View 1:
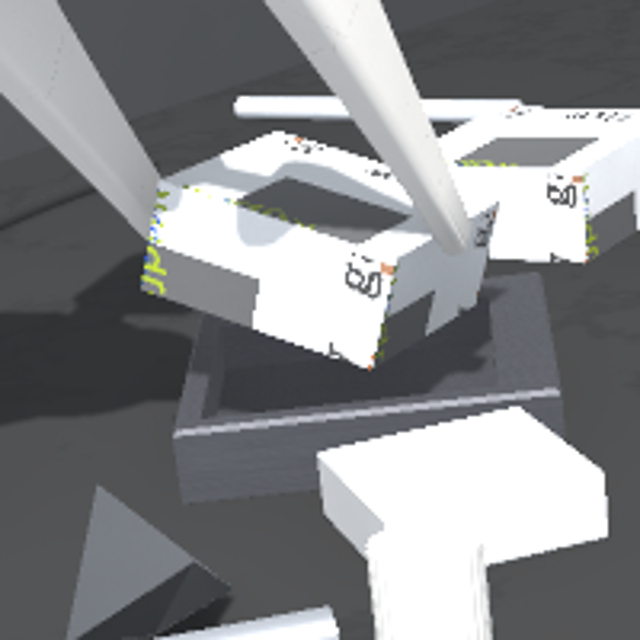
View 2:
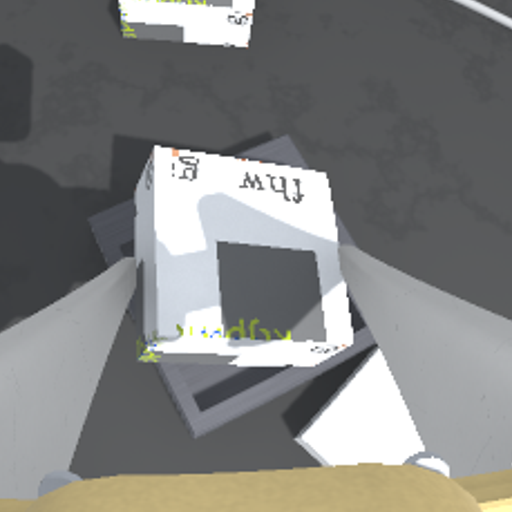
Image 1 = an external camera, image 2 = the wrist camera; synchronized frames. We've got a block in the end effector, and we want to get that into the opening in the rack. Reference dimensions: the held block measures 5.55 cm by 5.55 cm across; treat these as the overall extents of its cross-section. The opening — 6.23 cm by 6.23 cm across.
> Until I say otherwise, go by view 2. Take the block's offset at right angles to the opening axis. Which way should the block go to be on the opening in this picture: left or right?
right

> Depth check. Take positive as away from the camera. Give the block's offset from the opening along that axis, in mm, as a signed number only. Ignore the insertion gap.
-3.2

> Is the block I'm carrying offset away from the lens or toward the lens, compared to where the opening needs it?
It's offset toward the lens.

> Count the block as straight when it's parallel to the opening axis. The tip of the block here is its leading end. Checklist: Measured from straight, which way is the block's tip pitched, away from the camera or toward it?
The tip is pitched 10° toward the camera.

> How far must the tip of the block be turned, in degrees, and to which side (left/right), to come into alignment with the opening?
15 degrees, right

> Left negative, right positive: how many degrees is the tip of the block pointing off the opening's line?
-15°

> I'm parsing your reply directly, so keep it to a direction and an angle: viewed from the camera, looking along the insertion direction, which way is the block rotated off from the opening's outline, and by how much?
clockwise 24°

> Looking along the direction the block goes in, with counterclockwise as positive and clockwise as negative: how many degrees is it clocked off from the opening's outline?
-24°
